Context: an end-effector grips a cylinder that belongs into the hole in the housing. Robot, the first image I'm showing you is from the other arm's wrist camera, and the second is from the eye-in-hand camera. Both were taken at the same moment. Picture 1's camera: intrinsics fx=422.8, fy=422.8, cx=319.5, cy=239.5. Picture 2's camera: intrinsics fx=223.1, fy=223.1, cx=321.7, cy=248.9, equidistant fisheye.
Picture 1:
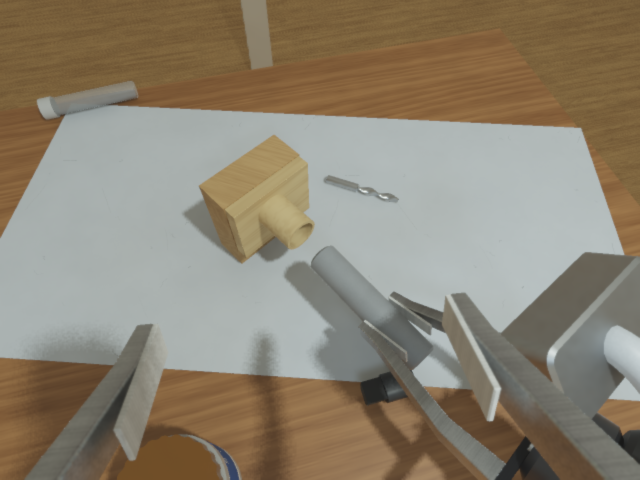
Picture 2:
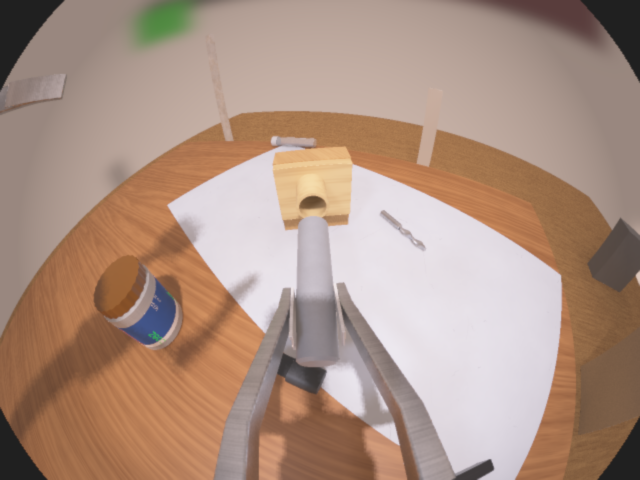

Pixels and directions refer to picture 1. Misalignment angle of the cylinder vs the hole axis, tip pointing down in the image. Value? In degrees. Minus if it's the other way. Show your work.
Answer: Tip at (320, 255)
50 mm back along its center line: (365, 300)
If it were straight, that would be at (367, 297)
The difference has a component of 4.0 px down in the image
At about 1.34 px/mm, that's 4.0 / 1.34 = 3.0 mm
Its rear end leans asin(3.0 / 50) = 3° that way, so its tip points up in the image
Answer: -3
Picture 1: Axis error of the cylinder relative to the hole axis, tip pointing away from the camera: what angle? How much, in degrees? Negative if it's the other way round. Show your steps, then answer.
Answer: If it were straight, the cylinder would be seen about 70° from end-on
It's seen about 72° from end-on
Its rear end leans 72 - 70 = 2° farther from the camera, so its tip points closer to the camera
Answer: -2
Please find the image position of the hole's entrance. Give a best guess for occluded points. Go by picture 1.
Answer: (301, 235)
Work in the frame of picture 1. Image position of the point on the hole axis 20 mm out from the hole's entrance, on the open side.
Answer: (318, 250)
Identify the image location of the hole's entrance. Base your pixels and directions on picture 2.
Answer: (312, 207)
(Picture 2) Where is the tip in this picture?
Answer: (313, 225)
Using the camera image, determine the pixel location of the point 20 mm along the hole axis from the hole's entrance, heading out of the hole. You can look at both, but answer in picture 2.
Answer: (314, 221)
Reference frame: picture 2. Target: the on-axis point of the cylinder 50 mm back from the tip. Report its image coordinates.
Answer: (314, 277)
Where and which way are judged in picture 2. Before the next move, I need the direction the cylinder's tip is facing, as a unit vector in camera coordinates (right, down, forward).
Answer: [-0.05, -0.77, 0.64]
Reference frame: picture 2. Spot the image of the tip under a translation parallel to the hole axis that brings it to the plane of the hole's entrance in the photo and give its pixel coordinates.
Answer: (311, 208)
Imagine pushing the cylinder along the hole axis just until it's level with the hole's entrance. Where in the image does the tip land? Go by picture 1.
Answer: (300, 237)
